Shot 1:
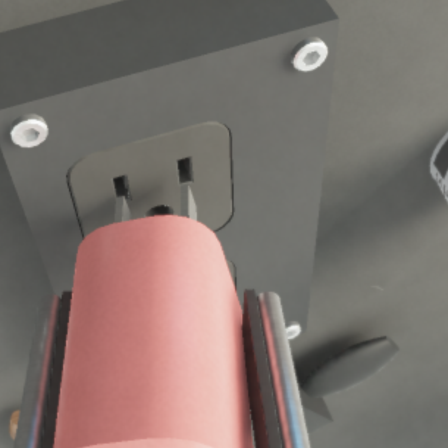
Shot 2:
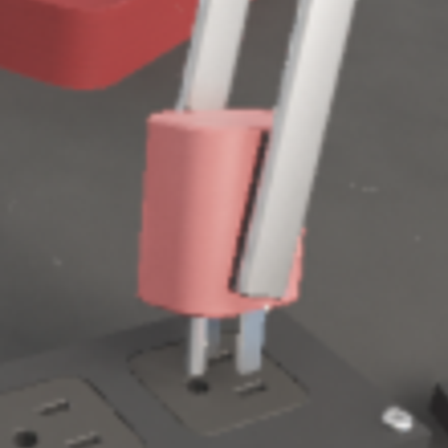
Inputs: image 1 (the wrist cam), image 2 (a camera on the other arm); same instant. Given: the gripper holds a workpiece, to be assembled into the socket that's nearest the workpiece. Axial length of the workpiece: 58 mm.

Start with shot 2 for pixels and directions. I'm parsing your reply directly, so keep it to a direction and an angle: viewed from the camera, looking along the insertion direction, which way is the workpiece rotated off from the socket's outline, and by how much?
counterclockwise 9.1°
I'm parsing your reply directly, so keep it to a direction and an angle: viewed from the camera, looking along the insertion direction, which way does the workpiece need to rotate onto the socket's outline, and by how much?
clockwise 9.1°
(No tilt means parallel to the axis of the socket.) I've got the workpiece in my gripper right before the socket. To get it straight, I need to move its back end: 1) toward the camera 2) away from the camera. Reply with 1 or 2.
1
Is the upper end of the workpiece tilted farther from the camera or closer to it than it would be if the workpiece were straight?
farther
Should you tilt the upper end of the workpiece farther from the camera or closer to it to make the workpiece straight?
closer
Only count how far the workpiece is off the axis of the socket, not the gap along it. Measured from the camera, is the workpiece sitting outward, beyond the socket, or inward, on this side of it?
Inward
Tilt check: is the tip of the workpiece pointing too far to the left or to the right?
right
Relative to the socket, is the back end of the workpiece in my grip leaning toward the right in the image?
No
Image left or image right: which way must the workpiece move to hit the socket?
Image right
